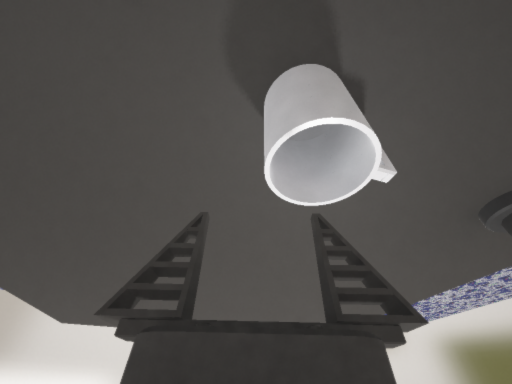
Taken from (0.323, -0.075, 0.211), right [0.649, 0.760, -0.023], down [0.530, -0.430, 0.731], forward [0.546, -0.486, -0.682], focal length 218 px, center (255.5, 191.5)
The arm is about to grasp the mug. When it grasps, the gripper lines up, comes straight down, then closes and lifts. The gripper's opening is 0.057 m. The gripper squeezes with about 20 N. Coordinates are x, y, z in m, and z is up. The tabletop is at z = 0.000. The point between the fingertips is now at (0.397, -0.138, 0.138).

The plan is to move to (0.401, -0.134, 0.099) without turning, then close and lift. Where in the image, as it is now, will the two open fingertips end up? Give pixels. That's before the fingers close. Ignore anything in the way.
(225, 168) and (309, 169)

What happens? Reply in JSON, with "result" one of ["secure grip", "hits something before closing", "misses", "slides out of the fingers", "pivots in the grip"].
{"result": "misses"}
